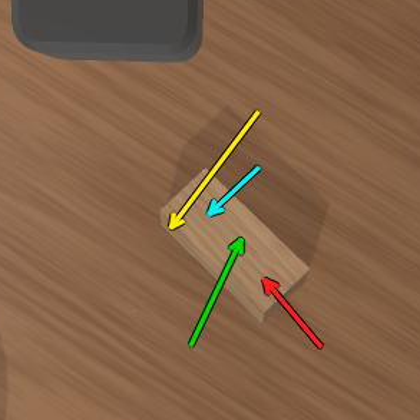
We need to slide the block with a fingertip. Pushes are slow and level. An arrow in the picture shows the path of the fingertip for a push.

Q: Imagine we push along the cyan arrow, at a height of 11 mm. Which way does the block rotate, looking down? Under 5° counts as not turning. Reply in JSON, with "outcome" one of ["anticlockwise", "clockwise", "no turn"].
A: {"outcome": "anticlockwise"}
